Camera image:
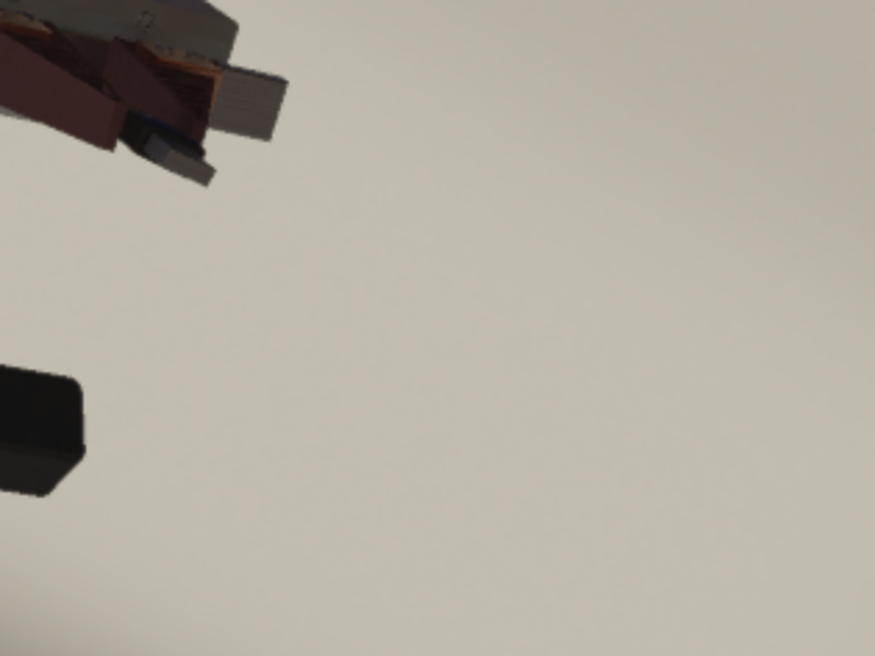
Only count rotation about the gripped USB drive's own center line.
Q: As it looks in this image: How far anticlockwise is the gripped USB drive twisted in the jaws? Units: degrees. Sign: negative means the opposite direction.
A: -12.7
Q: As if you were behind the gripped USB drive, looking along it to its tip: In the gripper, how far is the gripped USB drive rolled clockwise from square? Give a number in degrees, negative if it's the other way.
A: -12.7
